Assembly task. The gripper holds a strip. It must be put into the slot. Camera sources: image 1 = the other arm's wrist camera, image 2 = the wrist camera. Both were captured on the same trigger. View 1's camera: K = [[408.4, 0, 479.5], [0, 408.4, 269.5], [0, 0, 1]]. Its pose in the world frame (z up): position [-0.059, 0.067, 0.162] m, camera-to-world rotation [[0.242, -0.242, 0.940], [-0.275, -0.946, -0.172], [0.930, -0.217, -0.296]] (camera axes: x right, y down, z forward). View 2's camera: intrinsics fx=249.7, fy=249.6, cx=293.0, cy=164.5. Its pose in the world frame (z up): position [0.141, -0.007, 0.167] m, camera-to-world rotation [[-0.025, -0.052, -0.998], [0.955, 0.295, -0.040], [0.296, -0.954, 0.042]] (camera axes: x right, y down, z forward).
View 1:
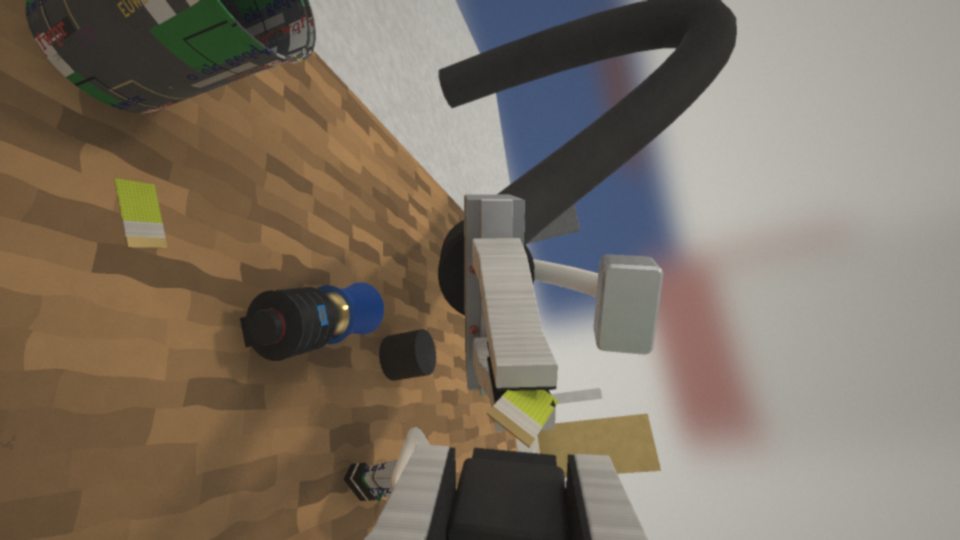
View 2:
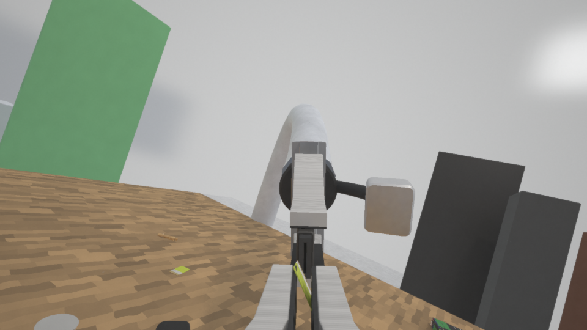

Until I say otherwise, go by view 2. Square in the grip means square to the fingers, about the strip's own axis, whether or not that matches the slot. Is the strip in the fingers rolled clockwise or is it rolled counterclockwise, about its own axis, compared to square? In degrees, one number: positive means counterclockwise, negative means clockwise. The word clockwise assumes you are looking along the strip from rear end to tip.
26
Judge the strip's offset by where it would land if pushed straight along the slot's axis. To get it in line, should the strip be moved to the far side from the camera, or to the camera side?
To the camera side, 2.4 mm.
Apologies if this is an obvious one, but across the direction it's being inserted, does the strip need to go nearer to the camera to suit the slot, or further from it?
nearer
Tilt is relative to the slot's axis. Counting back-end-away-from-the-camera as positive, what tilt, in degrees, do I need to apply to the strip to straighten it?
19 degrees
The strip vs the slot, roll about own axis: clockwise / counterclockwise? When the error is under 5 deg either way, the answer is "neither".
counterclockwise
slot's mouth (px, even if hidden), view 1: x=514, y=461
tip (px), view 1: x=507, y=430
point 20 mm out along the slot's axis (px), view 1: x=518, y=414
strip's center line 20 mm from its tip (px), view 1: x=533, y=396
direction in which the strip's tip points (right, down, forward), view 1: [-0.46, 0.18, -0.87]
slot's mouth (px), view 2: x=305, y=258
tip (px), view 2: x=304, y=276
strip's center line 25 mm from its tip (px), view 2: x=302, y=288
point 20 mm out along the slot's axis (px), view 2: x=304, y=280
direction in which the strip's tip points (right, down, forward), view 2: [0.06, 0.28, 0.96]
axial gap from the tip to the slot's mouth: 12.2 mm
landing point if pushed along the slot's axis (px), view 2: x=304, y=263
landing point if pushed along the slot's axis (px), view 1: x=503, y=461
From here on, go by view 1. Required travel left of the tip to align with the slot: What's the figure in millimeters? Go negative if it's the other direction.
-2.4
